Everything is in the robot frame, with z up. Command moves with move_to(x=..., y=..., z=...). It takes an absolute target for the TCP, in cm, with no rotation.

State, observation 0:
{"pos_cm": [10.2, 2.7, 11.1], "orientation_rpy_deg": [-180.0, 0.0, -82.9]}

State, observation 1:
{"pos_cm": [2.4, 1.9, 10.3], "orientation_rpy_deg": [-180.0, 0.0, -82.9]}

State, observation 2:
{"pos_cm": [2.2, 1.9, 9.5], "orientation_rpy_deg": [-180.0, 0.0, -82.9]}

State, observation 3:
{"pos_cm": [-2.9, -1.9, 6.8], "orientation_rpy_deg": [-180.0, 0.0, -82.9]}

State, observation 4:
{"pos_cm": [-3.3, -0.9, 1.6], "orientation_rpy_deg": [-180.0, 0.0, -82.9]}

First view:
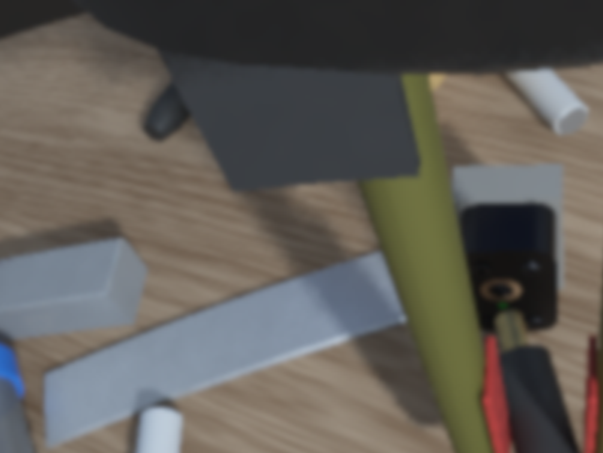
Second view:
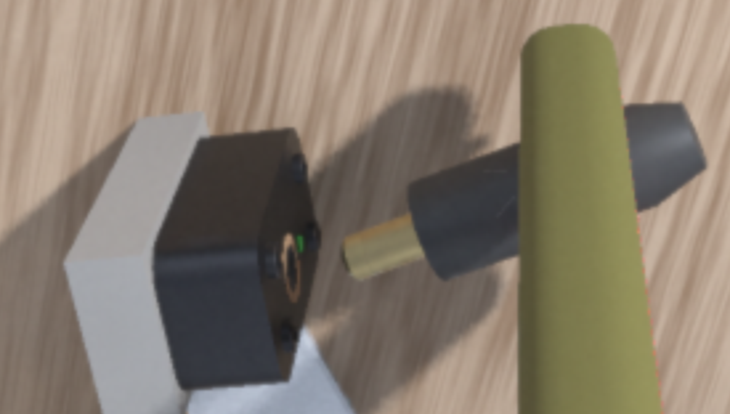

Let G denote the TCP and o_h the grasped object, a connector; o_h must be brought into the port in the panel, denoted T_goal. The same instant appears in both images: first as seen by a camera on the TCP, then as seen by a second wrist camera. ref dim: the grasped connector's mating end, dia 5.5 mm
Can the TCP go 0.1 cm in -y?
move_to(x=-3.3, y=-1.0, z=1.6)
